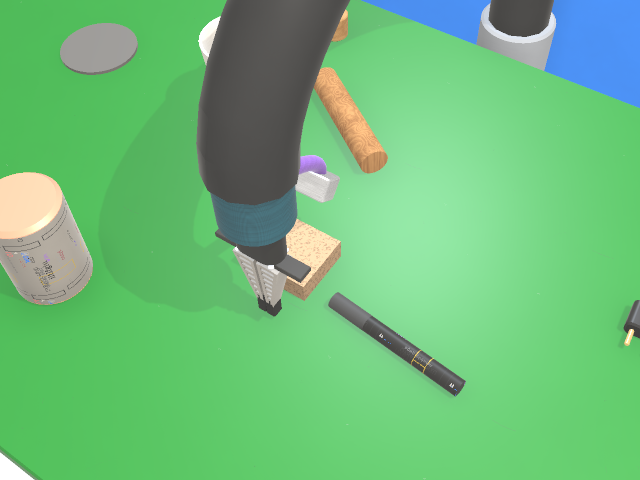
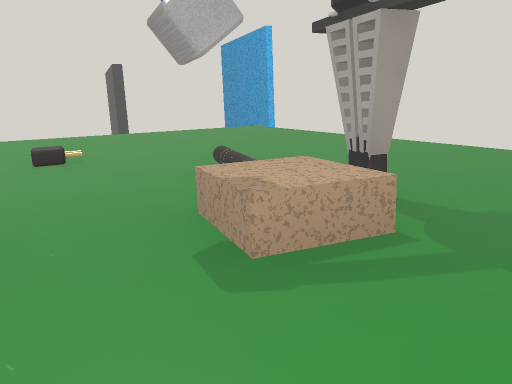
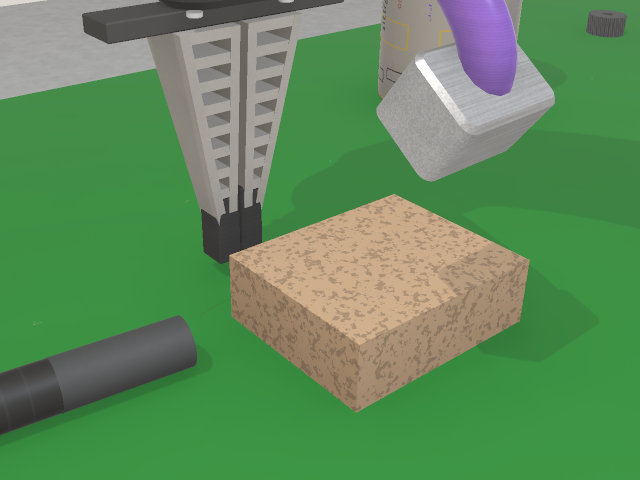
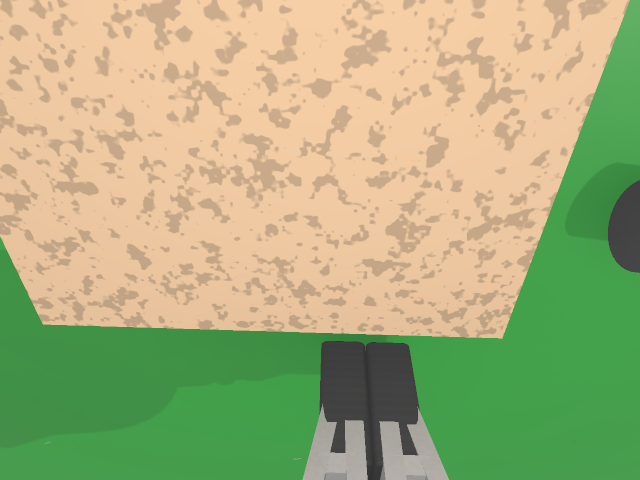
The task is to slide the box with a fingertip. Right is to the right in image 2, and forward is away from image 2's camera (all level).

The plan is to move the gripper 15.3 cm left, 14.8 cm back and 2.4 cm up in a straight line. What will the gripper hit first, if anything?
The box
